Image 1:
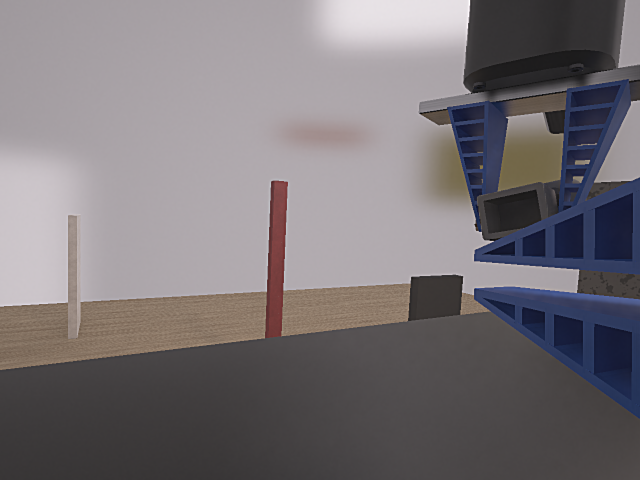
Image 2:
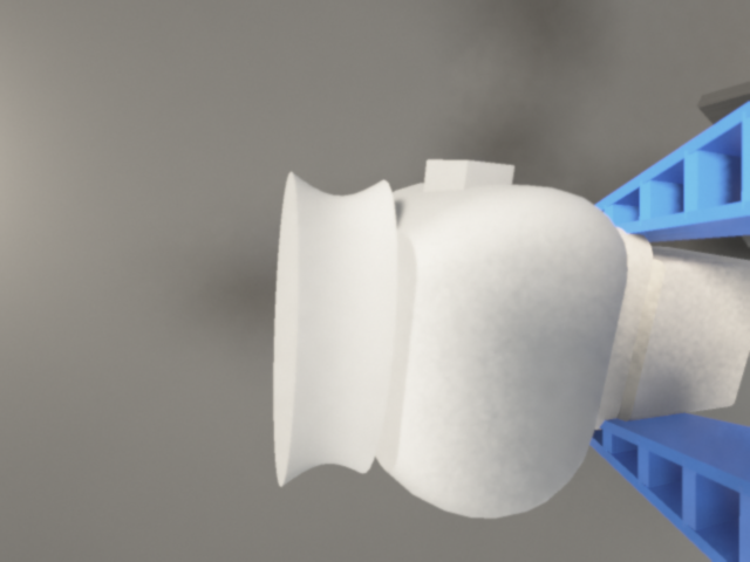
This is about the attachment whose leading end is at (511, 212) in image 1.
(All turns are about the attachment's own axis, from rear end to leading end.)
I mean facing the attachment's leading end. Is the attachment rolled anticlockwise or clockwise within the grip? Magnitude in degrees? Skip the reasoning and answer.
anticlockwise, 13 degrees
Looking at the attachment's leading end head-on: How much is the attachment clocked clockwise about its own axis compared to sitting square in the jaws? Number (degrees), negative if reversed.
-13
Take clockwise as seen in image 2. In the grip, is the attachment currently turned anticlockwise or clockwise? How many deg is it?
clockwise, 13 degrees
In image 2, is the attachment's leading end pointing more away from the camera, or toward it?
away
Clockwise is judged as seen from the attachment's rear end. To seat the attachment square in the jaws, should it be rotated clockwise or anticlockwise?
anticlockwise
